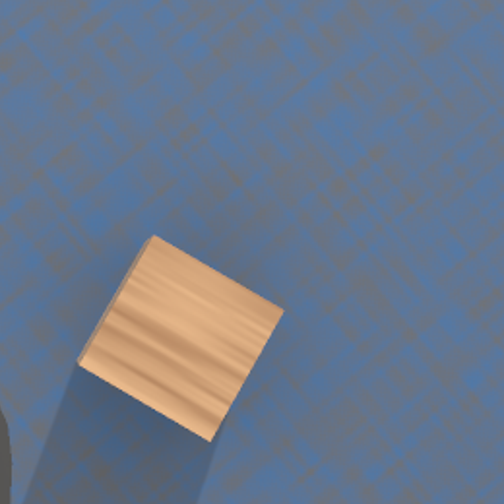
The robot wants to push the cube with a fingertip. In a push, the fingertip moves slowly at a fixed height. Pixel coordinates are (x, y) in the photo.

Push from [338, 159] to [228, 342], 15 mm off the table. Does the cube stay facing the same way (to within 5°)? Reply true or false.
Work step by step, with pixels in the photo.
In the photo, it goes mostly down.
The center of mass is at [175, 336].
The push's line passes right of the center of mass.
Pushing down, right of the center of mass, turns it clockwise.
Answer: false
